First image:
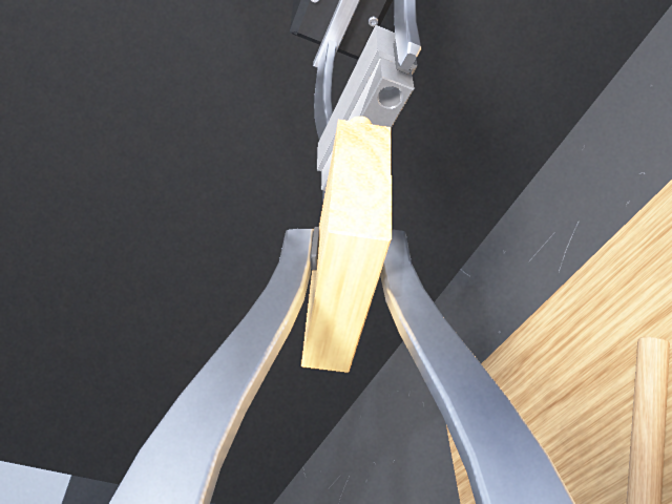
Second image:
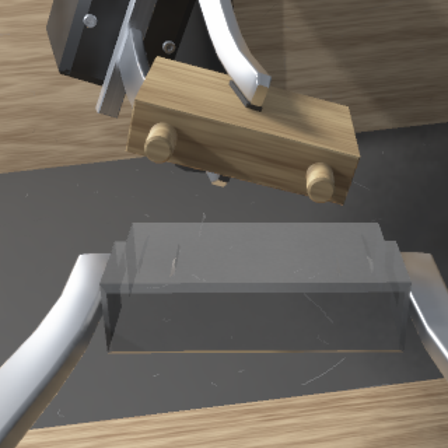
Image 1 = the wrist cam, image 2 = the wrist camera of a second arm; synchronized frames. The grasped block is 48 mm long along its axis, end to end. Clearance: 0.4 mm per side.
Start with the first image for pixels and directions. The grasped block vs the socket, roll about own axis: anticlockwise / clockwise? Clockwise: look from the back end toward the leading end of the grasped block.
anticlockwise

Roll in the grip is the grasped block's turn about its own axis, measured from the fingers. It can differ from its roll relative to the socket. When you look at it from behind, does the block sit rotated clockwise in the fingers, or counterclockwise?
clockwise

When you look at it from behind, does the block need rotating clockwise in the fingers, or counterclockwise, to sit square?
counterclockwise

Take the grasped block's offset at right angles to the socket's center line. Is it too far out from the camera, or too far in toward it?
Too far in toward the camera, 6.1 mm.

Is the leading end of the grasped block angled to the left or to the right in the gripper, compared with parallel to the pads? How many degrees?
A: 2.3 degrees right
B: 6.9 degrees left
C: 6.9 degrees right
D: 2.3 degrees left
A

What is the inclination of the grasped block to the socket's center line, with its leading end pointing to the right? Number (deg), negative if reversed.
3.0
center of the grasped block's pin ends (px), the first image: (348, 178)
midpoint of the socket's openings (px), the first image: (364, 144)
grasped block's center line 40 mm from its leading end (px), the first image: (341, 285)
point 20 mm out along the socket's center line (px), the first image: (365, 184)
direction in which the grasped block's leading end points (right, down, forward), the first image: [0.06, -0.74, 0.67]
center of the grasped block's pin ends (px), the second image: (240, 171)
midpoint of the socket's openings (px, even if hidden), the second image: (255, 246)
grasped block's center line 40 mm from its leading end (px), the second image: (247, 113)
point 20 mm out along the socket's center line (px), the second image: (255, 207)
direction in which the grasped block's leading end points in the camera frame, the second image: [-0.02, 0.53, -0.85]
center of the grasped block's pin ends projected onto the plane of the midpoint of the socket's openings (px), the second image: (238, 213)
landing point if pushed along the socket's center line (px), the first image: (348, 129)

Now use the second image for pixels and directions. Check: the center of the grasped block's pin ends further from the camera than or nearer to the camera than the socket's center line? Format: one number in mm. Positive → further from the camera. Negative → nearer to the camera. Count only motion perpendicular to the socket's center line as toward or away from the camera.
-7.1
